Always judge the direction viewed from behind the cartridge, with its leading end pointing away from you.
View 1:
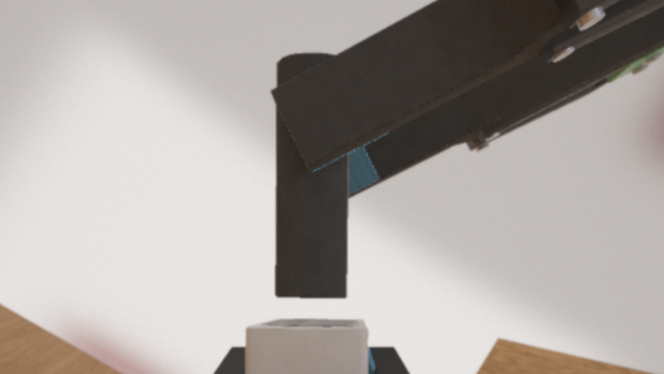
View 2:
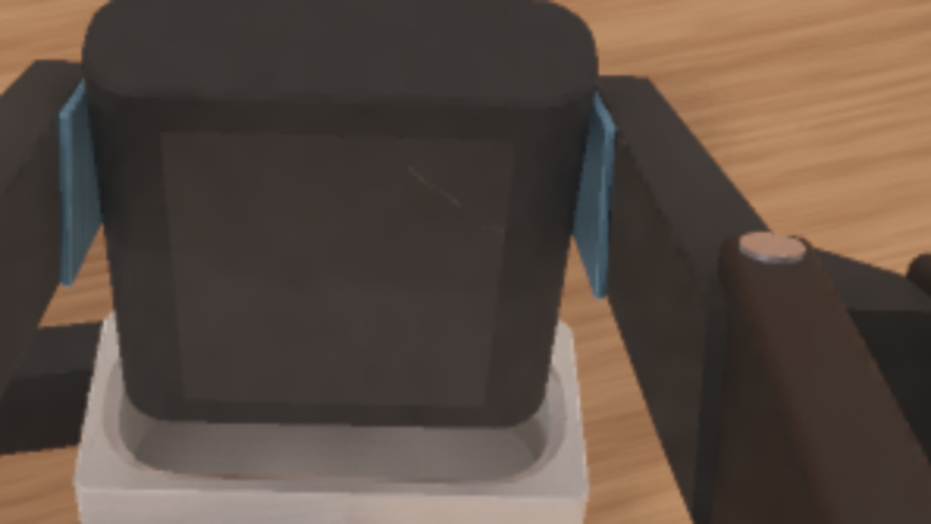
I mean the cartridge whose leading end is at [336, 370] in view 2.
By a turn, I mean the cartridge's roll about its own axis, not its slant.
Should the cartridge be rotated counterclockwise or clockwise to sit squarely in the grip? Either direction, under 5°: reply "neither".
neither
